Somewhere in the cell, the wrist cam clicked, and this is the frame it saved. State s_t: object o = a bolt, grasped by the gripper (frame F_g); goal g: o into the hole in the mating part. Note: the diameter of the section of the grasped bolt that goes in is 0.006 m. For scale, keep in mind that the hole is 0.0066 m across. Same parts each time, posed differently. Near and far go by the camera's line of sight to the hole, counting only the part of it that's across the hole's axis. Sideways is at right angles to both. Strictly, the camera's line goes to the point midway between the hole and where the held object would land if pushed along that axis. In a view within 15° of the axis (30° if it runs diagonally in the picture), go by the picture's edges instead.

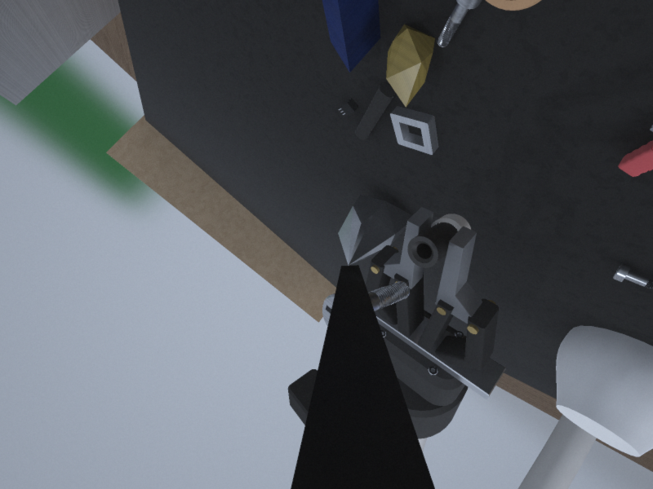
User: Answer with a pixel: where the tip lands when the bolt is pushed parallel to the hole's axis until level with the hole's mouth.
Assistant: (439,261)
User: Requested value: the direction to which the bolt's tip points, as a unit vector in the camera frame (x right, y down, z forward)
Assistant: [0.71, -0.13, 0.69]
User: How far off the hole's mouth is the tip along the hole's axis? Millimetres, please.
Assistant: 26.8 mm

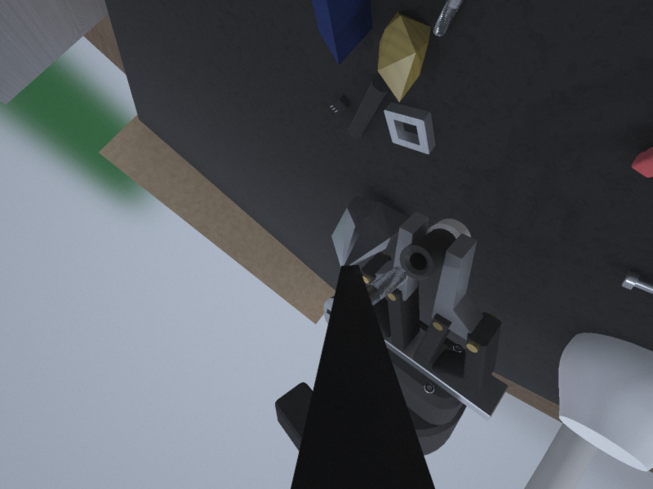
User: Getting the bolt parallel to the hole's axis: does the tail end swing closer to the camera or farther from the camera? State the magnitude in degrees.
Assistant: 0.0°
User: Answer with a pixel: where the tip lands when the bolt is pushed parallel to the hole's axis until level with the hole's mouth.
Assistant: (416,262)
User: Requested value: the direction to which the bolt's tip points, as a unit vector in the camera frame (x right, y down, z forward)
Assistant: [0.67, -0.32, 0.67]
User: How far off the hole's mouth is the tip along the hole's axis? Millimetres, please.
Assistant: 10.7 mm

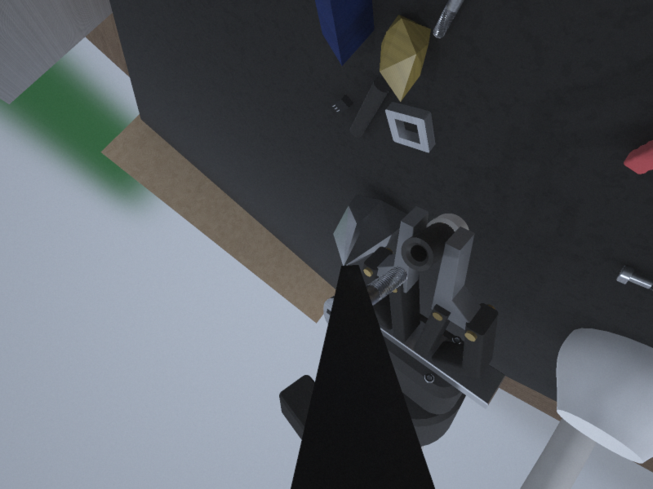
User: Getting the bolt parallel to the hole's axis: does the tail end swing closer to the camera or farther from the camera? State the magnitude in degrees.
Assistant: 0.0°
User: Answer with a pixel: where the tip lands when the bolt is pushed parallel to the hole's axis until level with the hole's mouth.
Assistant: (424,256)
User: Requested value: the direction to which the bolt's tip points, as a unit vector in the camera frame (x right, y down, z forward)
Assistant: [0.67, -0.32, 0.67]
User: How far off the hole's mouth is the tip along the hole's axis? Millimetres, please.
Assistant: 17.0 mm

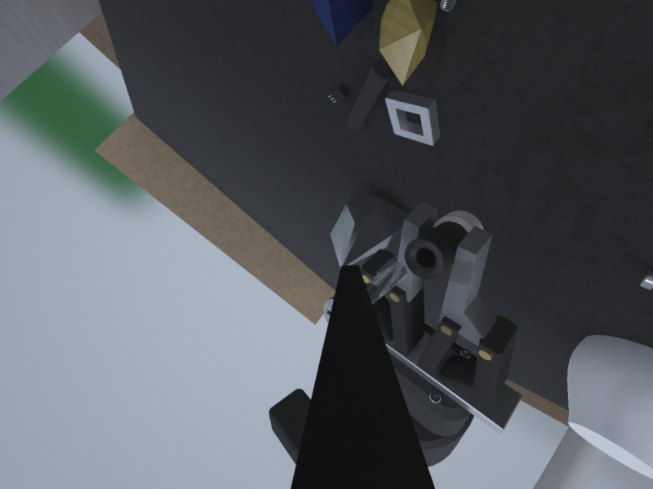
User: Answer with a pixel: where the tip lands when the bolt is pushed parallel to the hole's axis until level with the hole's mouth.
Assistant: (399,269)
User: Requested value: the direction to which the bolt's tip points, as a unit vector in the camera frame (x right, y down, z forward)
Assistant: [0.65, -0.37, 0.66]
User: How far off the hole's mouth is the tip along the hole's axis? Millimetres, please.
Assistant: 0.3 mm

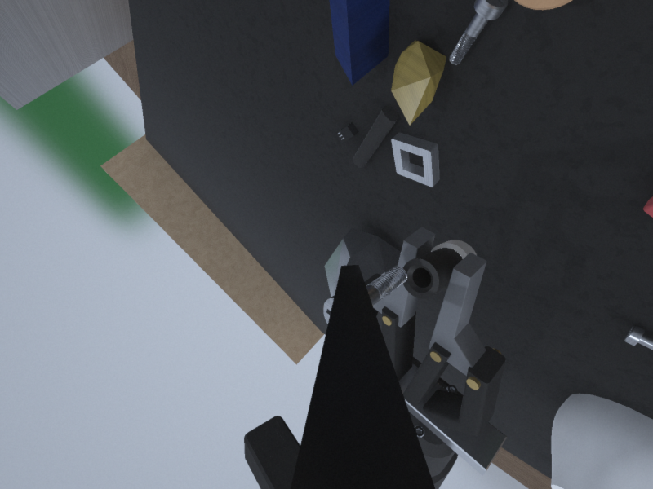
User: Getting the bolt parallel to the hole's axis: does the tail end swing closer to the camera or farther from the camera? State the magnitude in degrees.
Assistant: Closer, 5.0°
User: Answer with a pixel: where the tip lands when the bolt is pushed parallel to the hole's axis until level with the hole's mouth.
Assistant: (401,273)
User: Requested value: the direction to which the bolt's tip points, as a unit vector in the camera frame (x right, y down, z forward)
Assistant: [0.67, -0.32, 0.67]
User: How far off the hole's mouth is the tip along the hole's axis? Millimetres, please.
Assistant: 0.9 mm
